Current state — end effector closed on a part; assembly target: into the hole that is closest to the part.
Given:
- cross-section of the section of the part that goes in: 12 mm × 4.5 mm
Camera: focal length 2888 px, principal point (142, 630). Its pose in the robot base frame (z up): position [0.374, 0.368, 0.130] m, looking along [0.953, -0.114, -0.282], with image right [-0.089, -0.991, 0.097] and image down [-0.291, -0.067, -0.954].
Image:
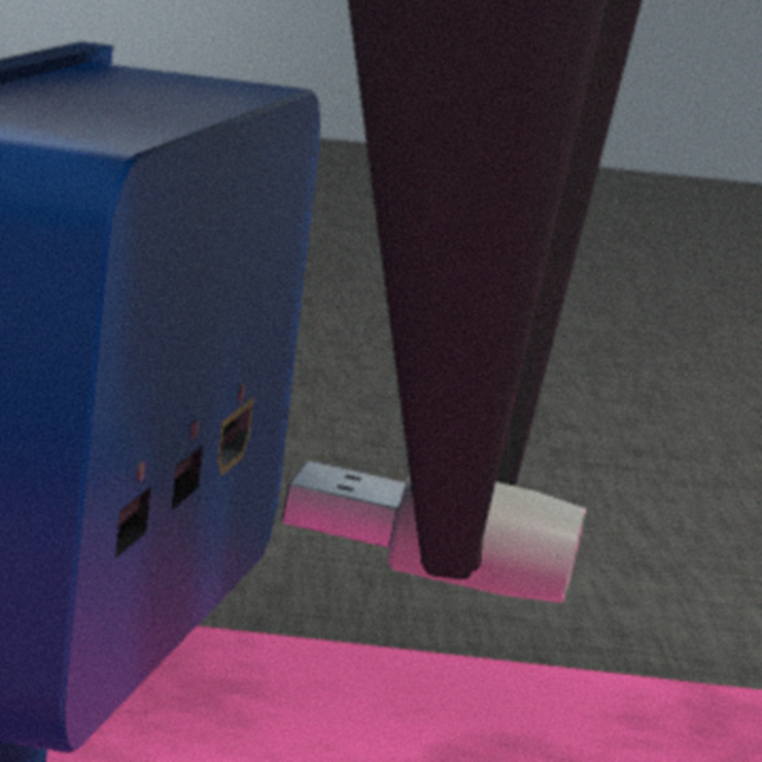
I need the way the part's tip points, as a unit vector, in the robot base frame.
[0.31, 0.95, 0.08]
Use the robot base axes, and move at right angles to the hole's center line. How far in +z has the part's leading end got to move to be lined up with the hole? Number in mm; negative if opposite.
0
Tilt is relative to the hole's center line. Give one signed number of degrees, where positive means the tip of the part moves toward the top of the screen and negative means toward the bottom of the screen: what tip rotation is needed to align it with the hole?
-4
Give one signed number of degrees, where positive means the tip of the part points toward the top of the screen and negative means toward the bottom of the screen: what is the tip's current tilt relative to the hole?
4
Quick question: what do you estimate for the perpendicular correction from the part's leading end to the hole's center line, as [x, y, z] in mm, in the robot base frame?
[-1.4, 0.5, 0.1]
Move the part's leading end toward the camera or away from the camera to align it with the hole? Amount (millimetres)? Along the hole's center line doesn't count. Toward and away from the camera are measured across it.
toward, 1 mm
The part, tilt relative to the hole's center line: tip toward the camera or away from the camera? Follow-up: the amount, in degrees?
toward, 3°
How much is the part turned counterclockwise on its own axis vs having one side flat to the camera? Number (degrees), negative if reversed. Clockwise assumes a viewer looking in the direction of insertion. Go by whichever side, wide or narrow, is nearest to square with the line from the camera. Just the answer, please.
14
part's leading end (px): (294, 491)
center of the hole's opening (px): (187, 477)
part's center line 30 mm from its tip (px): (566, 553)
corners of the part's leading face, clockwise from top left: (307, 460), (299, 499), (280, 523), (288, 482)
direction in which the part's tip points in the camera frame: [-0.96, -0.23, 0.16]
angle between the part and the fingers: 98°
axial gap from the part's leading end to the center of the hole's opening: 12 mm
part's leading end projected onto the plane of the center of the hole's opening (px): (190, 474)
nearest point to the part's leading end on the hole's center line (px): (291, 493)
